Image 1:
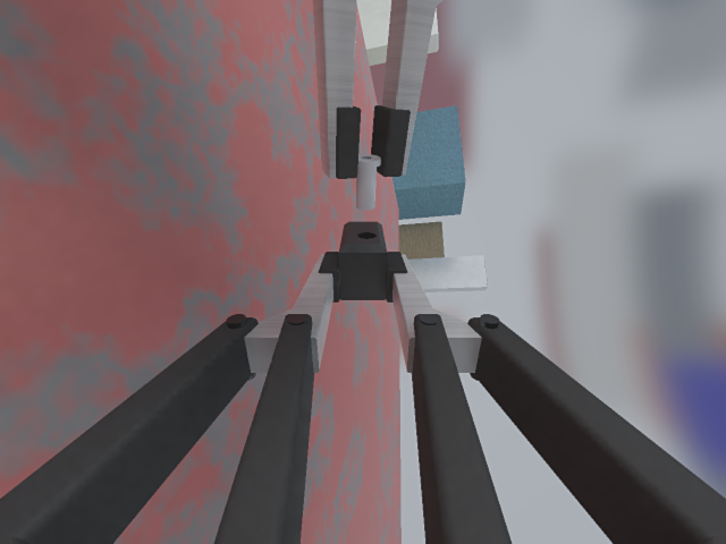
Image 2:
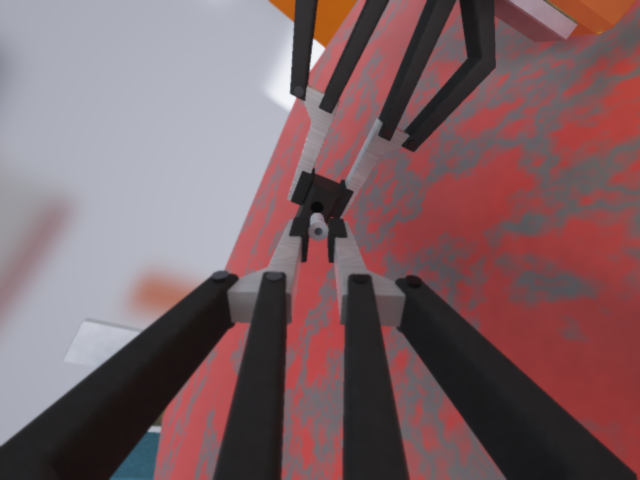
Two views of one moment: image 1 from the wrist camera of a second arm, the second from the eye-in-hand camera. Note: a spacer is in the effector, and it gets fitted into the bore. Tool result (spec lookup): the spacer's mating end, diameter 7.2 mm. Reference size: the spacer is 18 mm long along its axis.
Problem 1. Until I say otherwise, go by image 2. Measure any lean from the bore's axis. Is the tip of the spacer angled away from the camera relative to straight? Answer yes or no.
yes
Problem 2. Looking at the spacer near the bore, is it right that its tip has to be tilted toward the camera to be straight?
Yes
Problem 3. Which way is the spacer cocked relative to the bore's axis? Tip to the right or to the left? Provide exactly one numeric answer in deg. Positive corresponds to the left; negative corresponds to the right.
2
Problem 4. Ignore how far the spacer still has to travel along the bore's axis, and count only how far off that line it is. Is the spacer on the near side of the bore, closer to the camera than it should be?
No
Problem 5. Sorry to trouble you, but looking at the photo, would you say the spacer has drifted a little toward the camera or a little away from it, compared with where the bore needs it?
away
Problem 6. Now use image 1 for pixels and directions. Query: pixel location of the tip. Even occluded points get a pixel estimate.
(365, 206)
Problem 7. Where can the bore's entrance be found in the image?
(366, 235)
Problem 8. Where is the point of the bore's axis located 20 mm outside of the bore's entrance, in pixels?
(367, 183)
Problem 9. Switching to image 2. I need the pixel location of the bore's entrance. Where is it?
(317, 207)
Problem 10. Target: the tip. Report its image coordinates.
(317, 219)
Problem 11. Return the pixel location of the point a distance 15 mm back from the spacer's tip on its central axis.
(318, 229)
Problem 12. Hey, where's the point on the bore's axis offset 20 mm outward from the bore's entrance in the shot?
(317, 224)
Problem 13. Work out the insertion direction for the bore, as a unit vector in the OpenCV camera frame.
[-0.01, -0.53, 0.85]
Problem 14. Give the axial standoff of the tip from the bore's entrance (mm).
11.1 mm
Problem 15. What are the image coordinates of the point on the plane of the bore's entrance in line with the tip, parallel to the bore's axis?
(317, 210)
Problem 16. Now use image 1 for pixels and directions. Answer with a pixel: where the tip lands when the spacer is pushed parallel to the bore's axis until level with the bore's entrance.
(365, 234)
